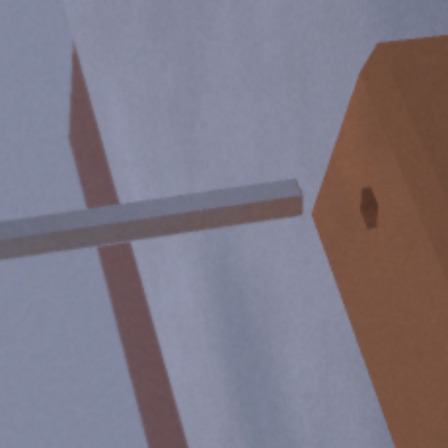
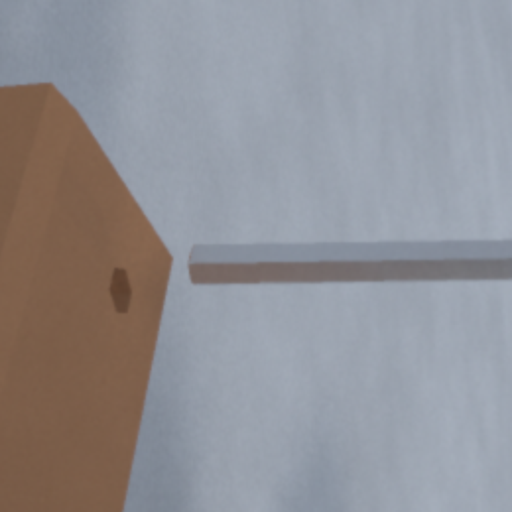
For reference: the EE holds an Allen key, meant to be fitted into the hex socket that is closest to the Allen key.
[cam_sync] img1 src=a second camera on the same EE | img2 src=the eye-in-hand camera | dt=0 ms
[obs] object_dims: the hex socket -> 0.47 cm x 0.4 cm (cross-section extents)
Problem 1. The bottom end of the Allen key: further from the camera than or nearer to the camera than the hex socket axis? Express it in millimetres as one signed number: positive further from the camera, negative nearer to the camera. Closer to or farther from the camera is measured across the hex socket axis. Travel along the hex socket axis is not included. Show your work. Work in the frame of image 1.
Image 1: tip at (296, 197), hex socket at (369, 207)
Image 2: tip at (195, 265), hex socket at (120, 290)
Let g be the gap along the axis, d the offset away from image 1's camera, and s the offset downward in image 1
s ≈ -1.7 mm
In image 1 it looks 6.4 mm out along the axis: 0.94 g + 0.35 d = 6.4
In image 2 it looks -1.7 mm across the axis (down is positive): -0.94 d + 0.33 s = -1.7
Solving: g = 6.4 mm, d = 1.2 mm
=> 1.2
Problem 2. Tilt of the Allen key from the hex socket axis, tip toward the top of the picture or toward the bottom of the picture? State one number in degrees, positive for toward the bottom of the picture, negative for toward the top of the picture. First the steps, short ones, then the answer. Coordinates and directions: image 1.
Tip at (296, 197)
20 mm back along its center line: (94, 227)
If it were straight, that would be at (90, 220)
The difference has a component of 7.6 px toward the bottom of the picture
At about 10.37 px/mm, that's 7.6 / 10.37 = 0.7 mm
Its rear end leans asin(0.7 / 20) = 2° that way, so its tip points toward the top of the picture
=> -2
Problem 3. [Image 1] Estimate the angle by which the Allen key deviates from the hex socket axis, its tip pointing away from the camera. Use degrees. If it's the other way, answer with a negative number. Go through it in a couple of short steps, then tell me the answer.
If it were straight, the Allen key would be seen about 72° from end-on
It's seen about 69° from end-on
Its rear end leans 72 - 69 = 3° nearer to the camera, so its tip points further from the camera
=> 3
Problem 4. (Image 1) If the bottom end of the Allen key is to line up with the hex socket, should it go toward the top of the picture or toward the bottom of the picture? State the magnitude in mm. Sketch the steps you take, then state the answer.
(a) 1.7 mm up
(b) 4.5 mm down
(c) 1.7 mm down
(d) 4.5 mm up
Tip at (296, 197), hex socket at (369, 207)
Gap along the axis ≈ 6.4 mm
Pushed straight in, it lands at (362, 190)
Its miss has a component of 18.0 px toward the top of the picture
Scale that way ≈ 10.4 px/mm
Offset = 18.0 / 10.4 = 1.7 mm
=> c
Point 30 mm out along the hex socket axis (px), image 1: (57, 242)
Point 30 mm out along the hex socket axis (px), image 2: (452, 261)
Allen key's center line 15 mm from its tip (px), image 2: (359, 262)
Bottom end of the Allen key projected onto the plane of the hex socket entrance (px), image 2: (125, 271)
